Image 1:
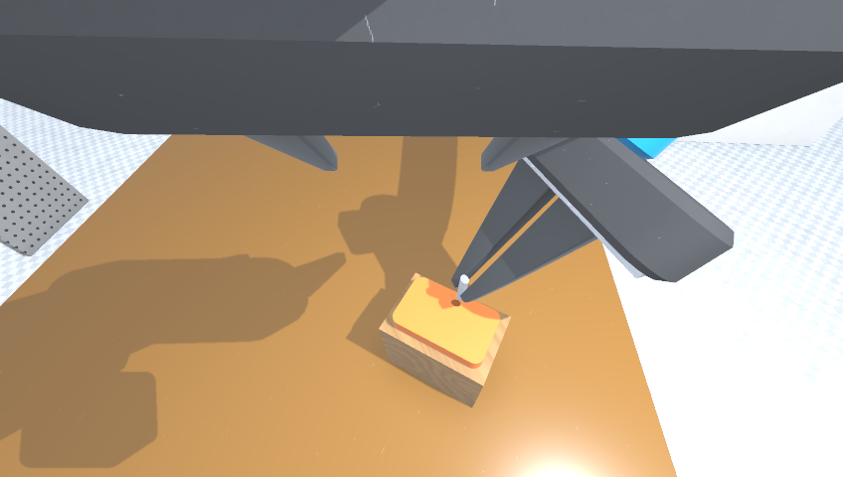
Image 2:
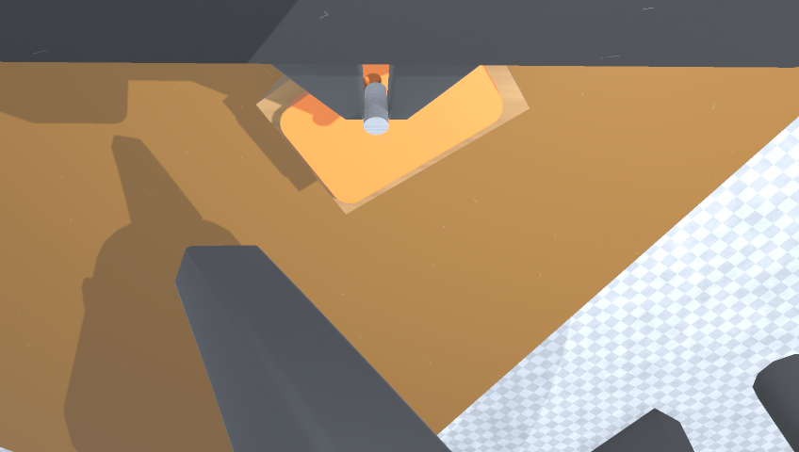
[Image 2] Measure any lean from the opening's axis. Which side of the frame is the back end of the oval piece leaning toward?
Right

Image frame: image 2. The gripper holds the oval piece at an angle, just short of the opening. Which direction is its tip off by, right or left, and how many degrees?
Left, 5.5 degrees

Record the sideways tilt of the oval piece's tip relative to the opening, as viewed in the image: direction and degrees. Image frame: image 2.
Left, 5.5°

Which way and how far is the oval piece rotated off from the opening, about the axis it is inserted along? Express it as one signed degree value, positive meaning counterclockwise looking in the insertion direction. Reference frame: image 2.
-34.8°

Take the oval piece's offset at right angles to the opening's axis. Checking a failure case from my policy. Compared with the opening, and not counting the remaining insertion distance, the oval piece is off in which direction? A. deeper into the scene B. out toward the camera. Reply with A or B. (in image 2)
B

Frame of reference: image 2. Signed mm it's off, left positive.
-3 mm

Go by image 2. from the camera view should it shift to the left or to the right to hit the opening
to the left
